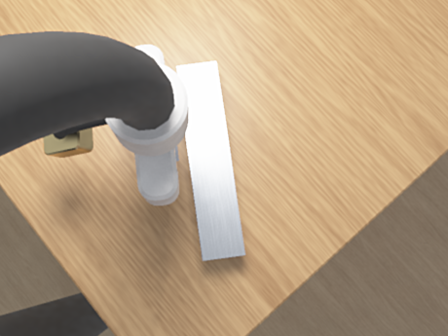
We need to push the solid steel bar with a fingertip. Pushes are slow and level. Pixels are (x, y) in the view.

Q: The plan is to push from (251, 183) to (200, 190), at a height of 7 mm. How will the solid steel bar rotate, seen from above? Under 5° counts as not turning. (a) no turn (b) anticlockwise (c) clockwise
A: c
